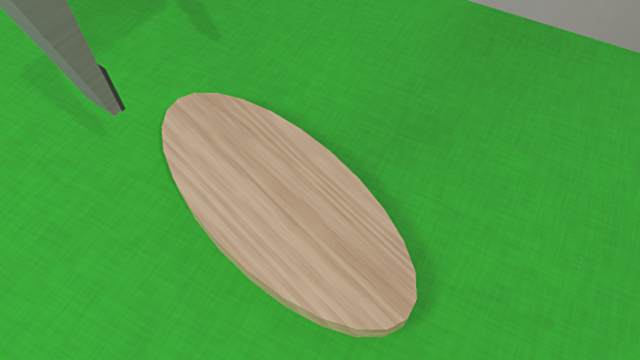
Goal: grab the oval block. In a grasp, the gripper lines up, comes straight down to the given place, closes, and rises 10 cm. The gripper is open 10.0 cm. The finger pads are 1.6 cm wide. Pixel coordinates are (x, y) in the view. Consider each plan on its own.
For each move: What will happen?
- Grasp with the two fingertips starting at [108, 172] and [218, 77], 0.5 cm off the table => It slips out as the fingers close.
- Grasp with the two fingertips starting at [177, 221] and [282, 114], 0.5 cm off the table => It's held firmly, and lifts cleanly.
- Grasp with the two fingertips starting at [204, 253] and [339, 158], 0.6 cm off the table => It's held firmly, and lifts cleanly.
